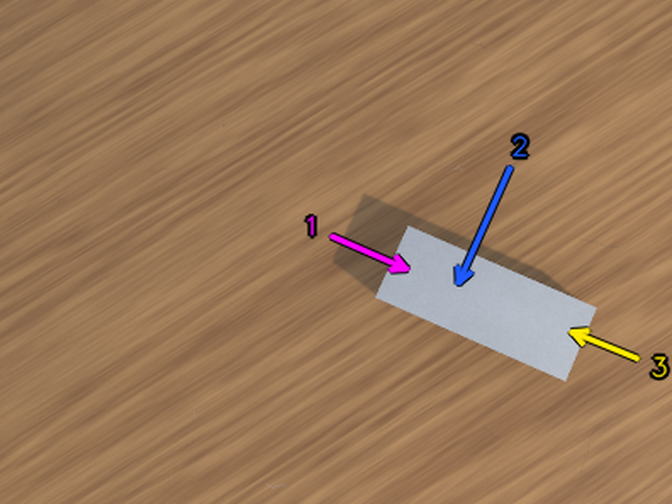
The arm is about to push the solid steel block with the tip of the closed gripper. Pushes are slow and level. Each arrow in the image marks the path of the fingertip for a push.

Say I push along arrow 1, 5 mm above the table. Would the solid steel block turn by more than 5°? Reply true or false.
false
